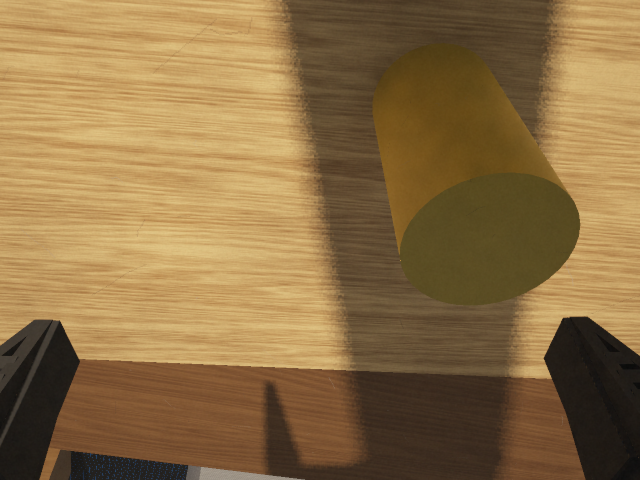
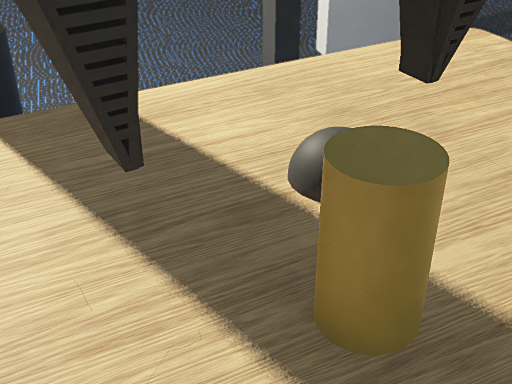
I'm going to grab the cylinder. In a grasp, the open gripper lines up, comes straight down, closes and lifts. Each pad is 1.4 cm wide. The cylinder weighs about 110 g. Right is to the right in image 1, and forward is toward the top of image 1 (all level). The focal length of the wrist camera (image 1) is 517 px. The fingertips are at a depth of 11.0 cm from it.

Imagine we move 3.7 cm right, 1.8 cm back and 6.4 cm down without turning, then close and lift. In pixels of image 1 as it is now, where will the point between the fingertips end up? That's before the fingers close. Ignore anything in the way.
(425, 215)

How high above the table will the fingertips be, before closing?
4.2 cm

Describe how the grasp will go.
It's held firmly, and lifts cleanly.

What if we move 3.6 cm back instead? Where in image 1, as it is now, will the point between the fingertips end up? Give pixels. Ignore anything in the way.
(314, 426)

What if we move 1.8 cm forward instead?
(312, 280)

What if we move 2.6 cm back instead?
(314, 406)
